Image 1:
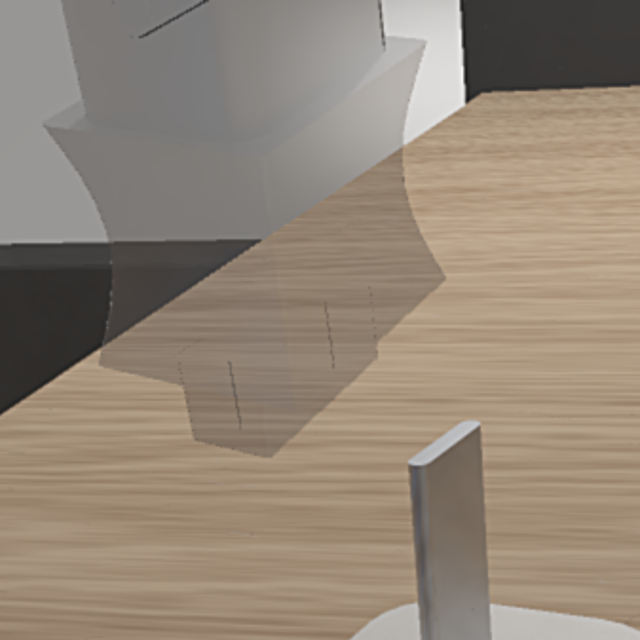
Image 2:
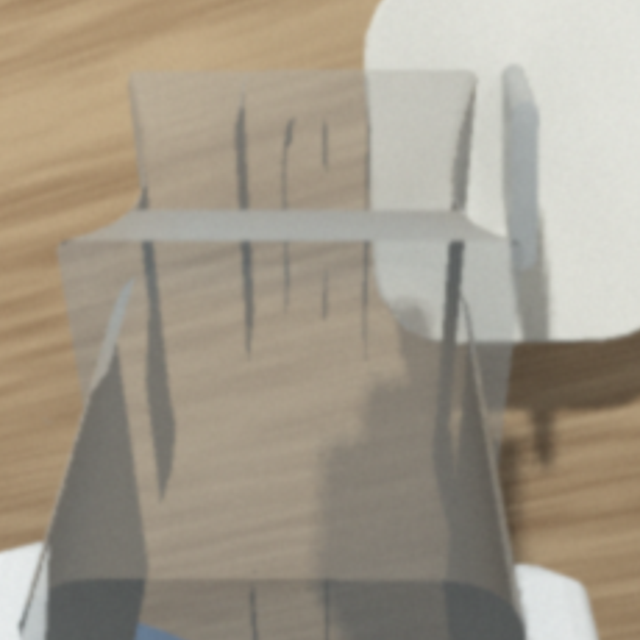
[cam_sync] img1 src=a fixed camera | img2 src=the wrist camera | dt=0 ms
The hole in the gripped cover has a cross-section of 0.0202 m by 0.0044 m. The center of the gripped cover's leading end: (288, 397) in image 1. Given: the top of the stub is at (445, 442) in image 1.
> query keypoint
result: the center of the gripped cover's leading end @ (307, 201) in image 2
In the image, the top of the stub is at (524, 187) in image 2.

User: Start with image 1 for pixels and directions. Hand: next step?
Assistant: Swing the gripped cover's rear end 2° right and 14° away from the camera, pivoting on its leading end. Roll it 4° counterclockwise, as seen from its rear end. Shift the gripped cover 20.7 mm right and 12.1 mm toward the camera. Then push it straight on.
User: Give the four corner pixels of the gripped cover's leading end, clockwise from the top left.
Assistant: (190, 440), (305, 341), (380, 357), (270, 460)
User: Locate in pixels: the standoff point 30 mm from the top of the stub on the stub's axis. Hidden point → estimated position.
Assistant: (431, 215)
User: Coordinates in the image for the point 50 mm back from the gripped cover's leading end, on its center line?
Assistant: (233, 40)
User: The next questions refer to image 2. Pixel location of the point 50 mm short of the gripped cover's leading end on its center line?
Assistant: (292, 497)
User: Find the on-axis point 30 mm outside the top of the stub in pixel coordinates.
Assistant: (542, 263)
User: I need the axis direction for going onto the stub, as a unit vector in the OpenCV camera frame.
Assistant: [0.12, -0.43, 0.90]
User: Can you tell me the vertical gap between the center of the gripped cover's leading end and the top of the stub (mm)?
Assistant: 4.2 mm
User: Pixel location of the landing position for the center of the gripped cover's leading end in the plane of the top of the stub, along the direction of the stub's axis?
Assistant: (311, 192)
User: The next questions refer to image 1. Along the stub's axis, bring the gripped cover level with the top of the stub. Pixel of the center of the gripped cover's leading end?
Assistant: (291, 426)
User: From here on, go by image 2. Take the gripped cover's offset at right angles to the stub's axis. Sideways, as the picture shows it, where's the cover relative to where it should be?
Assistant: Too far left
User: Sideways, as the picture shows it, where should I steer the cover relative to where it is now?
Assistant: Further right
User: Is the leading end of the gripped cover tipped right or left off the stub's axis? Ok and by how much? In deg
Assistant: Left, 6°
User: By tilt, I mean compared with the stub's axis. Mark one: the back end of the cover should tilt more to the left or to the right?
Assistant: left
